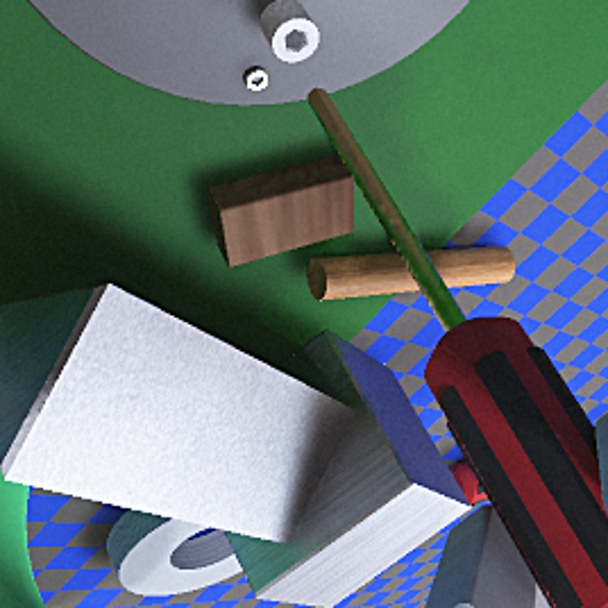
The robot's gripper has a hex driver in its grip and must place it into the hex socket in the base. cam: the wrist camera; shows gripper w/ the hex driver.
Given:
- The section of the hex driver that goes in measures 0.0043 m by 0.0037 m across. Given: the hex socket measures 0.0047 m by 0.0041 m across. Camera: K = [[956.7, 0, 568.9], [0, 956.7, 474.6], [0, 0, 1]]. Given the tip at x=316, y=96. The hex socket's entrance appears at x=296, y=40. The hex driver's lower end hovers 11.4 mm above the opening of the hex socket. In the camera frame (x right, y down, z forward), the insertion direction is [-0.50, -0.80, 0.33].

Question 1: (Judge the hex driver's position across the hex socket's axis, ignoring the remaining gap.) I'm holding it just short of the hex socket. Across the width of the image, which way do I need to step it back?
To the right.
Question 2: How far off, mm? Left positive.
2.4 mm
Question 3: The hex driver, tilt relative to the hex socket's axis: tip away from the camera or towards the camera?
Away
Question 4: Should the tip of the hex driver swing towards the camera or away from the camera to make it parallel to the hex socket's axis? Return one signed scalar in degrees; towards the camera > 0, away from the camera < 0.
4
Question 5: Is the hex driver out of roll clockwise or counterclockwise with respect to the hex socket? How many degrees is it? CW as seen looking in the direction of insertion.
Can't tell exactly from this view: somewhere between 8° clockwise and 21° counterclockwise. A closer look or another angle would help.
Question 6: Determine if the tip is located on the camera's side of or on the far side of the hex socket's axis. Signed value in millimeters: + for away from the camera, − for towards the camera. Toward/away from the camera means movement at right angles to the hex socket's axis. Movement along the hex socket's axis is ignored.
2.9
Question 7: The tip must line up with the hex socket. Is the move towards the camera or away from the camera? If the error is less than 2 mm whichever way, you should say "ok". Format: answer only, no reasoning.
Towards
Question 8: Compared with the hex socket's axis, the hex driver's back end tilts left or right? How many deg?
0°
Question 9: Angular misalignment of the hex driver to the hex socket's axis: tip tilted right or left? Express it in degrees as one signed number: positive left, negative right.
0
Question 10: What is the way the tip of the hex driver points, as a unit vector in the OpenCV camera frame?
[-0.49, -0.78, 0.39]
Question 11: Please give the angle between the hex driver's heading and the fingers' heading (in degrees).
52
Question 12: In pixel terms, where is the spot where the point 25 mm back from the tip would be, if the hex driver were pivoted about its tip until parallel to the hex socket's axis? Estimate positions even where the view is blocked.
x=372, y=185
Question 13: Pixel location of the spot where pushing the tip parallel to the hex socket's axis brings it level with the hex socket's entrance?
x=292, y=57
